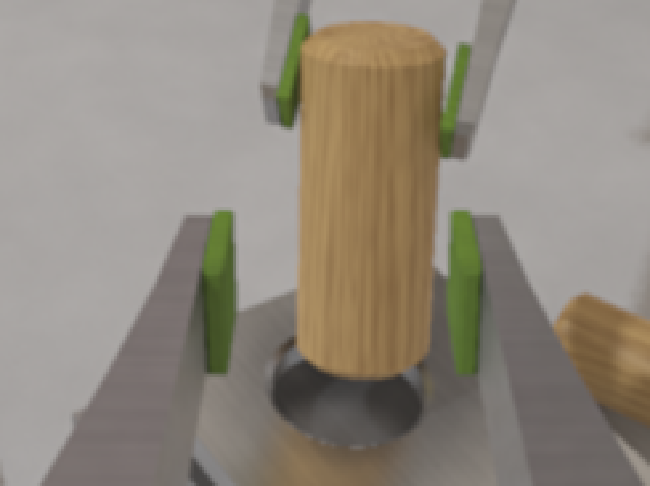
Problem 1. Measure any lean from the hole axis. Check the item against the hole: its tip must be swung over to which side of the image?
Left
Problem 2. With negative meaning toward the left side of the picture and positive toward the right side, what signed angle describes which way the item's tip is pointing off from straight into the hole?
+5°
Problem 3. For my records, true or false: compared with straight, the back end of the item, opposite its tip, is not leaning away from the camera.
False
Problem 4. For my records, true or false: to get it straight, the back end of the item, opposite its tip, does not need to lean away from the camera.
True
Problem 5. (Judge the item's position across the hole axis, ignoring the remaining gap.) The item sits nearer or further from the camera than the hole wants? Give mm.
Further, 1 mm.
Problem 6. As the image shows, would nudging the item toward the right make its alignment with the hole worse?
Yes
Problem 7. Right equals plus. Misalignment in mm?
1 mm
